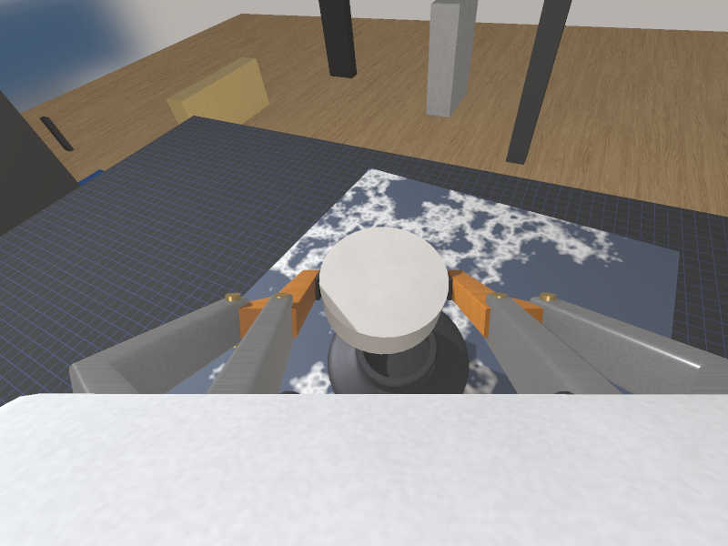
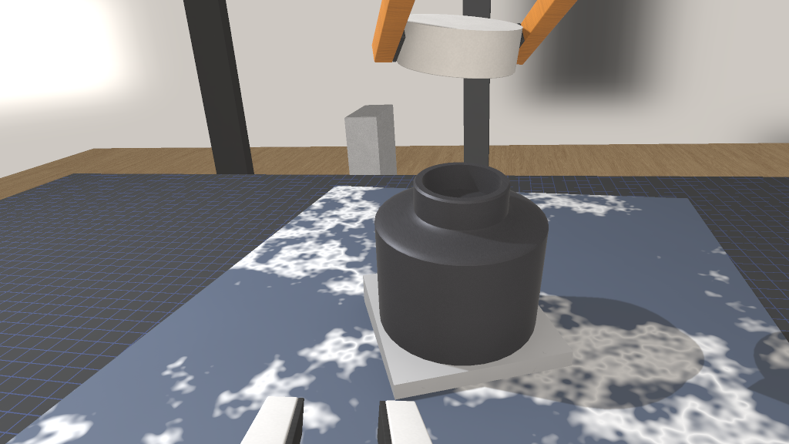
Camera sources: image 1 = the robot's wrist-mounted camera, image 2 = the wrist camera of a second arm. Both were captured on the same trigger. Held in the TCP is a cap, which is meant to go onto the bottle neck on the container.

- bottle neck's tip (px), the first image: (395, 344)
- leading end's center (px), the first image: (382, 298)
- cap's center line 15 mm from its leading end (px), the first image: (383, 281)
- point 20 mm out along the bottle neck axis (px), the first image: (395, 331)
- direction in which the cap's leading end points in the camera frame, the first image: [0.01, 0.54, 0.84]
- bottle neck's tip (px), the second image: (461, 180)
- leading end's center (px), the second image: (455, 65)
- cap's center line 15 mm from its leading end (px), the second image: (459, 30)
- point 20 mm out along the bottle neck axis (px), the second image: (463, 143)
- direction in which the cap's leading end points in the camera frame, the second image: [-0.06, 0.88, 0.47]
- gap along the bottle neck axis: 58.2 mm
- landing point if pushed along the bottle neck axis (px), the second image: (452, 181)
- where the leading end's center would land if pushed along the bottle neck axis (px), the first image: (387, 344)
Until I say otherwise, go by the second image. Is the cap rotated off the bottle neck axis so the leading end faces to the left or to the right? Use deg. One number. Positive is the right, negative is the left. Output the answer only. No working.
-5
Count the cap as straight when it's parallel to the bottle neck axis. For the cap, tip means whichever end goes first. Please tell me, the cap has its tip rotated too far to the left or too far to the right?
Too far to the left.
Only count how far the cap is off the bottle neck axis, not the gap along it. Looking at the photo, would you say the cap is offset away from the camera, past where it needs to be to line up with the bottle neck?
No
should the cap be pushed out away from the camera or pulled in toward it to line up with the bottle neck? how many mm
pushed out away from the camera, 1.6 mm
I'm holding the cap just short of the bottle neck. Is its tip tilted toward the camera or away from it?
Toward the camera.
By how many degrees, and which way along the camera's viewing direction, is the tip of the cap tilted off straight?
2° toward the camera
